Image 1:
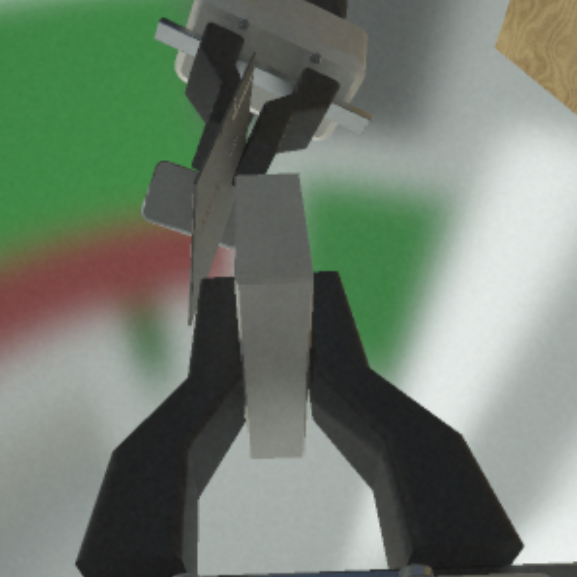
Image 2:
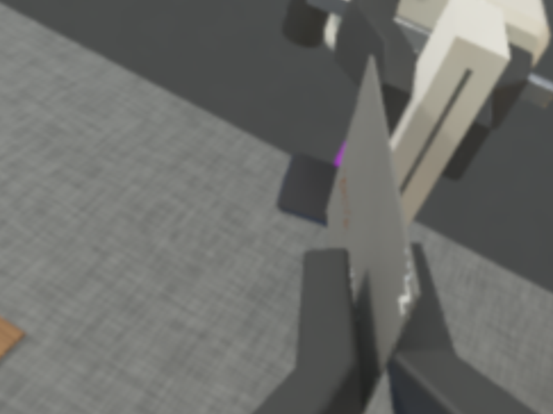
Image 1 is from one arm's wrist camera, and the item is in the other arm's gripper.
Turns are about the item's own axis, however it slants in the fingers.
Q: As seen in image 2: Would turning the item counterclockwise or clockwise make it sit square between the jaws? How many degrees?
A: Counterclockwise, 16 degrees
